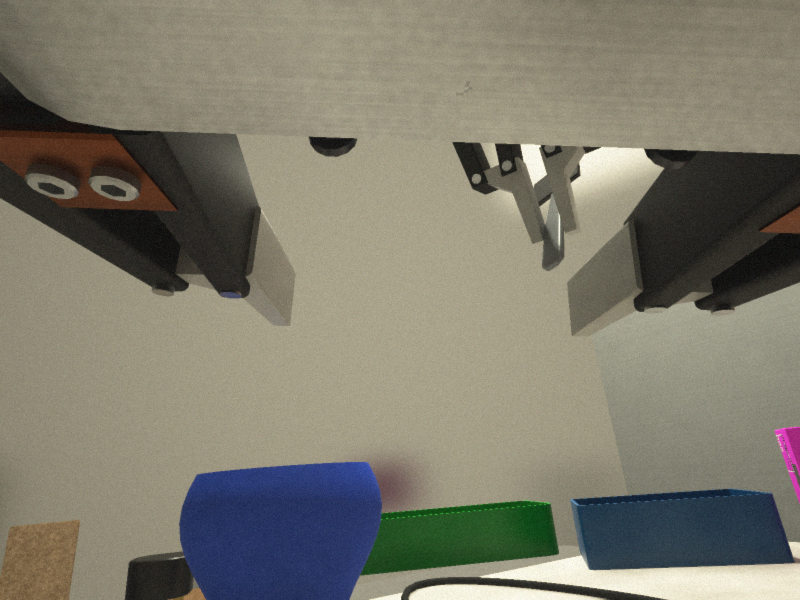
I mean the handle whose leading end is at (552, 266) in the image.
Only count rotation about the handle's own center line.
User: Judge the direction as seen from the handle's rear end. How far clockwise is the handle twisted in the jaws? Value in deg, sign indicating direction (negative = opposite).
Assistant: +18.1
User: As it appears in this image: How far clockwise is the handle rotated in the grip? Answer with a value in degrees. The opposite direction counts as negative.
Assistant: -18.1
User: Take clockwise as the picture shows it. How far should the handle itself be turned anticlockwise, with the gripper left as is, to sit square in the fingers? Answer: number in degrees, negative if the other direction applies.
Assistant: -18.1
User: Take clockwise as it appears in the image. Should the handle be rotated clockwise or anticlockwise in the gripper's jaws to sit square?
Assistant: Clockwise
